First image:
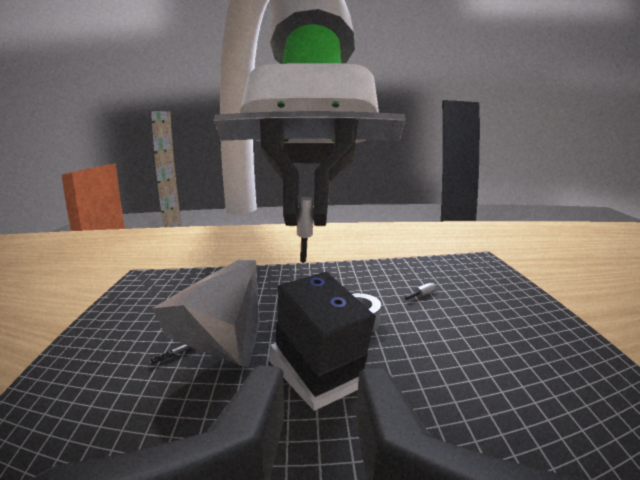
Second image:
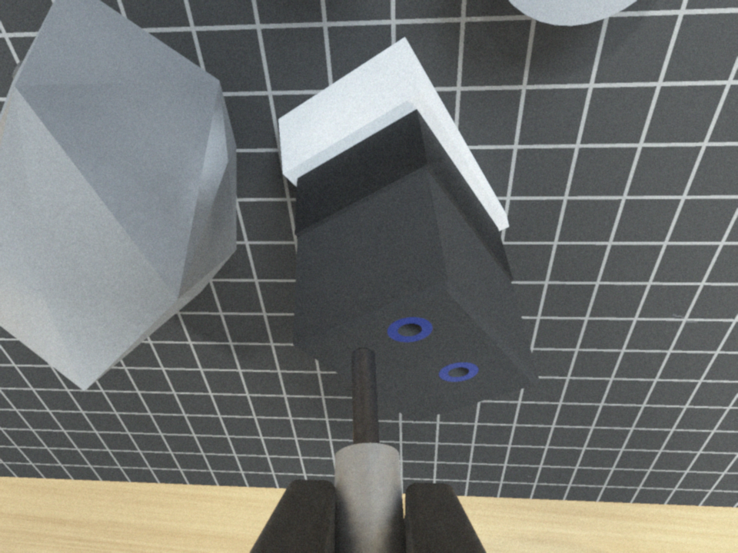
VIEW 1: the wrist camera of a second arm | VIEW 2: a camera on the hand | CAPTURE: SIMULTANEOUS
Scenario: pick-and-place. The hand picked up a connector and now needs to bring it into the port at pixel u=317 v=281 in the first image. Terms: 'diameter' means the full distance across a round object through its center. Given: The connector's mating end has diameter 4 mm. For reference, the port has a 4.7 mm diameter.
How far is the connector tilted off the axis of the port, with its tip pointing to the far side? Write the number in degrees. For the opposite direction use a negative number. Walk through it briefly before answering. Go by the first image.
If it were straight, the connector would be seen about 58° from end-on
It's seen about 61° from end-on
Its back end leans 61 - 58 = 3° to the far side, so its tip points to the near side
=> -3

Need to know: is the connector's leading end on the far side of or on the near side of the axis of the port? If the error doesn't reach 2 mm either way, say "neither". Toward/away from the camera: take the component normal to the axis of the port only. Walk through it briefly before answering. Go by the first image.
The first image: tip at (303, 261), port at (317, 281)
The second image: tip at (363, 351), port at (409, 329)
Let g be the gap along the axis, d the offset away from the first image's camera, and s the offset to the right in the first image
s ≈ -9.4 mm
In the first image it looks 11.1 mm out along the axis: 0.82 g + 0.57 d + 0.02 s = 11.1
In the second image it looks 2.8 mm out along the axis: 0.85 g - 0.53 d + 0.07 s = 2.8
Solving: g = 8.7 mm, d = 7.4 mm
=> Far side

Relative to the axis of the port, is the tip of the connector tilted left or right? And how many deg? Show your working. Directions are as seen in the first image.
Tip at (303, 261)
30 mm back along its center line: (305, 214)
If it were straight, that would be at (306, 215)
The difference has a component of 0.8 px left
At about 1.8 px/mm, that's 0.8 / 1.8 = 0.4 mm
Its back end leans asin(0.4 / 30) = 1° that way, so its tip points right
=> Right, 1°
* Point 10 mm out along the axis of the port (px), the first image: (318, 267)
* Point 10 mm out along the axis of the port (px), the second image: (415, 377)
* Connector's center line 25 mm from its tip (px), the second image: (368, 506)
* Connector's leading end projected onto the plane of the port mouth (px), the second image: (360, 310)
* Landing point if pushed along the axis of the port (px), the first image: (302, 273)

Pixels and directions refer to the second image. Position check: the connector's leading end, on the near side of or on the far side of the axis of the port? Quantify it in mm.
Near side, 8.0 mm

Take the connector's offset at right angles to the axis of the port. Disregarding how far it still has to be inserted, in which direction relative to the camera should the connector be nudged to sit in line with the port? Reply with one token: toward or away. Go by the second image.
away
